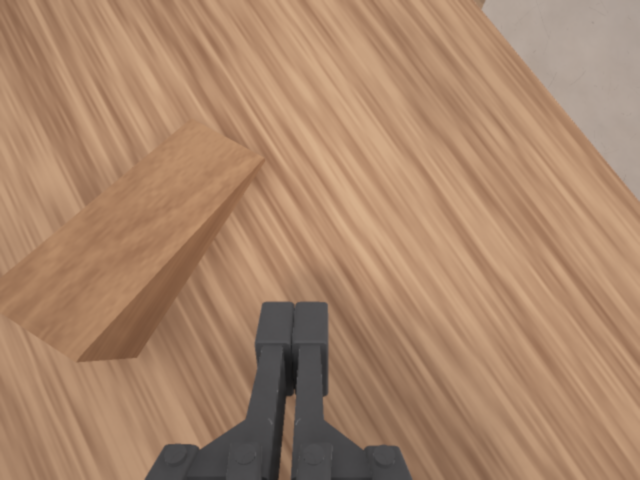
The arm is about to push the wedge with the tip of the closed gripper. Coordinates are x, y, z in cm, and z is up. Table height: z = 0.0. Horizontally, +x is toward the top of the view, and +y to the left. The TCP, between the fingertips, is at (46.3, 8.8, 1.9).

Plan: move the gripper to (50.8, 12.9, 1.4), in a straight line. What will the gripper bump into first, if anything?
The wedge
